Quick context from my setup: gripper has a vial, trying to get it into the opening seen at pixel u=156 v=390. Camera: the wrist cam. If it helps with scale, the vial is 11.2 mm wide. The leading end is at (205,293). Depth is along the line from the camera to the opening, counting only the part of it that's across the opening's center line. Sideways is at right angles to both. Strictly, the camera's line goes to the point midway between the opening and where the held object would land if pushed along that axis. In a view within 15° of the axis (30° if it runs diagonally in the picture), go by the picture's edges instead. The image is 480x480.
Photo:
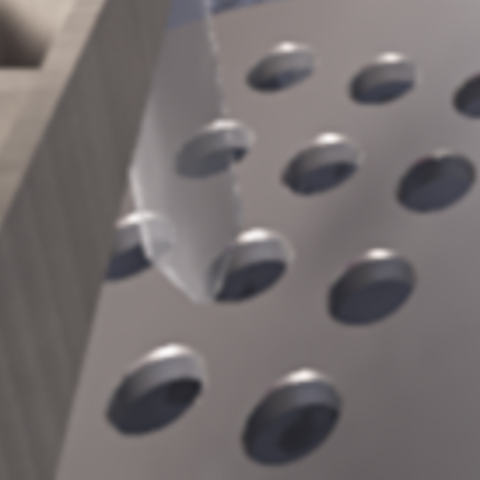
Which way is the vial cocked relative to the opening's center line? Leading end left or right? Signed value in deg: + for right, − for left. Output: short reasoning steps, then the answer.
Leading end at (205,293)
30 mm back along its center line: (171,102)
If it were straight, that would be at (149,103)
The difference has a component of 21.5 px right
At about 9.59 px/mm, that's 21.5 / 9.59 = 2.2 mm
Its upper end leans asin(2.2 / 30) = 4° that way, so its leading end points left
=> -4
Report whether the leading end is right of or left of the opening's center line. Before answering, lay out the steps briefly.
Leading end at (205,293), opening at (156,390)
Gap along the axis ≈ 14.9 mm
Pushed straight in, it lands at (231,379)
Its miss has a component of 76.3 px right
Scale that way ≈ 8.97 px/mm
Offset = 76.3 / 8.97 = 8.5 mm
=> right
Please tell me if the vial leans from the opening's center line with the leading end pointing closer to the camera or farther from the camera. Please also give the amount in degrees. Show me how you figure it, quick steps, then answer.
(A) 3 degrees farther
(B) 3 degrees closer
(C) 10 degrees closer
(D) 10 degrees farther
Leading end at (205,293)
30 mm back along its center line: (171,102)
If it were straight, that would be at (149,103)
The difference has a component of 7.7 px closer to the camera
At about 4.86 px/mm, that's 7.7 / 4.86 = 1.6 mm
Its upper end leans asin(1.6 / 30) = 3° that way, so its leading end points farther from the camera
=> A
